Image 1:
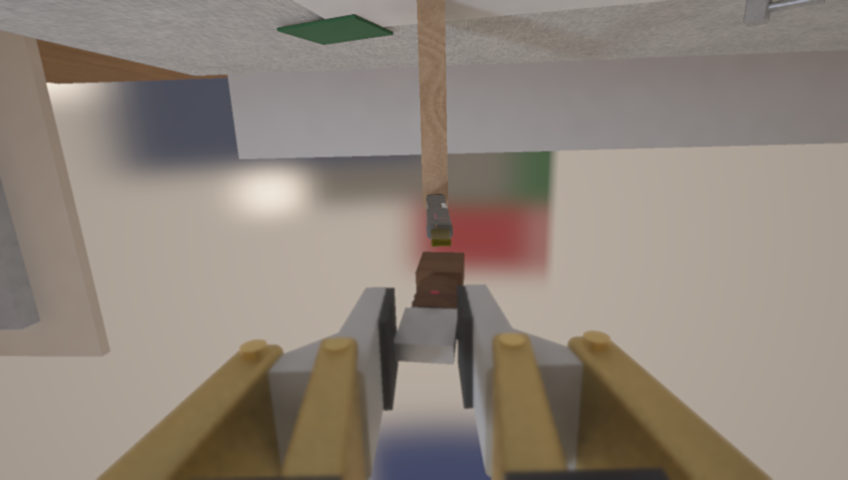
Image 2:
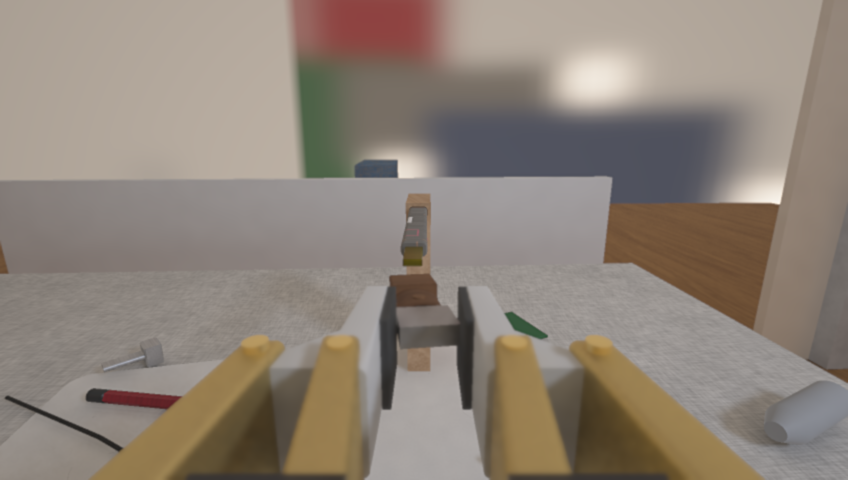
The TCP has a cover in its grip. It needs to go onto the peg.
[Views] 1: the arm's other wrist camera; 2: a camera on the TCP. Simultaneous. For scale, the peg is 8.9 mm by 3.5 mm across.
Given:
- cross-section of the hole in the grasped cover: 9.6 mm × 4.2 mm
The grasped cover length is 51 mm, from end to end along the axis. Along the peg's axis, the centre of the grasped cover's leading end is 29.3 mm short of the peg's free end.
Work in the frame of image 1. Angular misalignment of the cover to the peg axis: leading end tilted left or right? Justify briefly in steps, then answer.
Leading end at (443,264)
50 mm back along its center line: (424,350)
If it were straight, that would be at (451,327)
The difference has a component of 30.8 px left
At about 4.01 px/mm, that's 30.8 / 4.01 = 7.7 mm
Its tail end leans asin(7.7 / 50) = 9° that way, so its leading end points right
=> Right
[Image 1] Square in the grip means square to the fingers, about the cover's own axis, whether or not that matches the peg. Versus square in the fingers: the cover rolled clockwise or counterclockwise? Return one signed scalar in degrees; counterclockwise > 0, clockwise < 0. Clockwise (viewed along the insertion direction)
1
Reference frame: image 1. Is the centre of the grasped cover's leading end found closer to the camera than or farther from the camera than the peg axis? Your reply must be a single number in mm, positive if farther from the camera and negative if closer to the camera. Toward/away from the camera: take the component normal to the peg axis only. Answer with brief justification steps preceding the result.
Image 1: leading end at (443,264), peg at (441,243)
Image 2: leading end at (410,287), peg at (412,263)
Let g be the gap along the axis, d the offset away from image 1's camera, and s the offset to the right in image 1
s ≈ -0.2 mm
In image 1 it looks 7.7 mm out along the axis: 0.26 g + 0.96 d = 7.7
In image 2 it looks 9.0 mm out along the axis: 0.31 g - 0.93 d + 0.21 s = 9.0
Solving: g = 29.4 mm, d = 0.1 mm
=> 0.1
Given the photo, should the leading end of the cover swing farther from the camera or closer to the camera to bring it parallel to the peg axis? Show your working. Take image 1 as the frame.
Leading end at (443,264)
50 mm back along its center line: (424,350)
If it were straight, that would be at (451,327)
The difference has a component of 21.3 px farther from the camera
At about 3.65 px/mm, that's 21.3 / 3.65 = 5.8 mm
Its tail end leans asin(5.8 / 50) = 7° that way, so its leading end points closer to the camera
=> Farther
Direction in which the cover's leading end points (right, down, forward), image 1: [0.14, -0.36, 0.92]
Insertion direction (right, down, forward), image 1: [0.00, -0.24, 0.97]
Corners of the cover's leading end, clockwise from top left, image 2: (389,274), (430,273), (430,299), (389,301)
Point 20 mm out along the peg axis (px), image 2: (410,278)
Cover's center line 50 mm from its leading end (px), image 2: (429,334)
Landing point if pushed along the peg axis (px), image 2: (412,263)
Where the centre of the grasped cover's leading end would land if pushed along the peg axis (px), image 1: (440,243)
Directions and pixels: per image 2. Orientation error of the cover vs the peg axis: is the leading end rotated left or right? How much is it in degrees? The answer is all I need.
Left, 7°
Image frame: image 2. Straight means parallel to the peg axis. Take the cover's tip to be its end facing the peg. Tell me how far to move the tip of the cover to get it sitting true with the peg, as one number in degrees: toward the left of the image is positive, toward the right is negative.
-7°
